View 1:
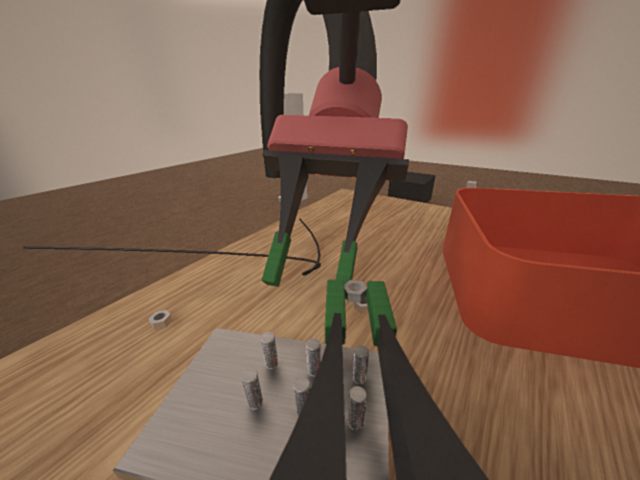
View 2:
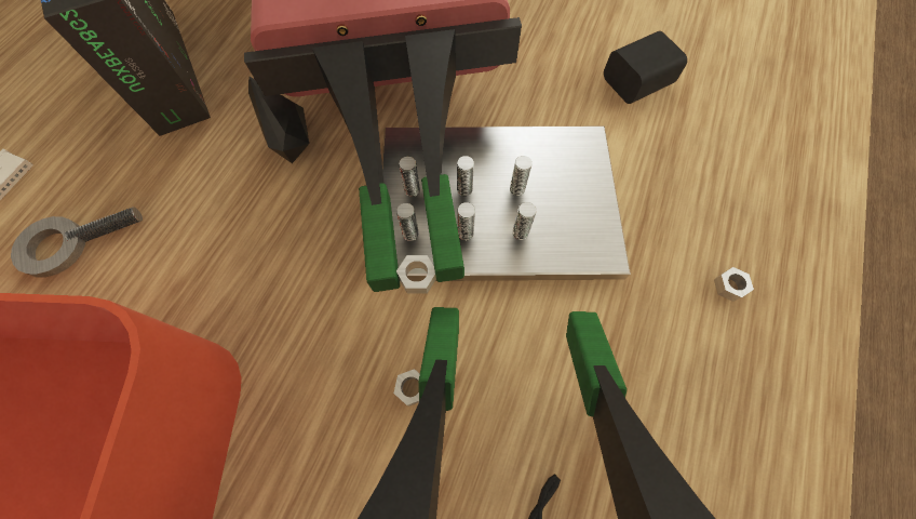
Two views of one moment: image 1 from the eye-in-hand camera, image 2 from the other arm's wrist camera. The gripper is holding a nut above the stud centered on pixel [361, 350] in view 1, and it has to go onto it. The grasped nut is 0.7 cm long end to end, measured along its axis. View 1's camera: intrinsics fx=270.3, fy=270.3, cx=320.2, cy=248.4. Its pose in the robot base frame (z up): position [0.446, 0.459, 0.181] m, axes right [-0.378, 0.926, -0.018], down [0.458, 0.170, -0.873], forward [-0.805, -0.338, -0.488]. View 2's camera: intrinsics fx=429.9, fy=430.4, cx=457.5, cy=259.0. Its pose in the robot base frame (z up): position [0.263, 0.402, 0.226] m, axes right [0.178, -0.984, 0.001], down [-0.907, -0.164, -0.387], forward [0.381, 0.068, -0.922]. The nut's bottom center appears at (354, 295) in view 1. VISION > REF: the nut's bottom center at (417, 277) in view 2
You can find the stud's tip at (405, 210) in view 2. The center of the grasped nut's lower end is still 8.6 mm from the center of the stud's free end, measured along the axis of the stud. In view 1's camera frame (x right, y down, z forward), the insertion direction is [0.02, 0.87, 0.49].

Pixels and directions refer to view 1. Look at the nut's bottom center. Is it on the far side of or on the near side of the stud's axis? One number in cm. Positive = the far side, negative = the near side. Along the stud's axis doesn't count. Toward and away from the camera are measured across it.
+3.41

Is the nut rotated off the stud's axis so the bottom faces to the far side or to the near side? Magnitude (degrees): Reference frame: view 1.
Far side, 1 deg
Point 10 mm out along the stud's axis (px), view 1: (362, 337)
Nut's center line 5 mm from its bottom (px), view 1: (355, 289)
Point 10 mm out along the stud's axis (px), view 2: (402, 198)
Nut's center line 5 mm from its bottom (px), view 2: (416, 273)
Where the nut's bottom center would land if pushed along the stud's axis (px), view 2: (419, 285)
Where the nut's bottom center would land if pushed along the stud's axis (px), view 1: (354, 306)
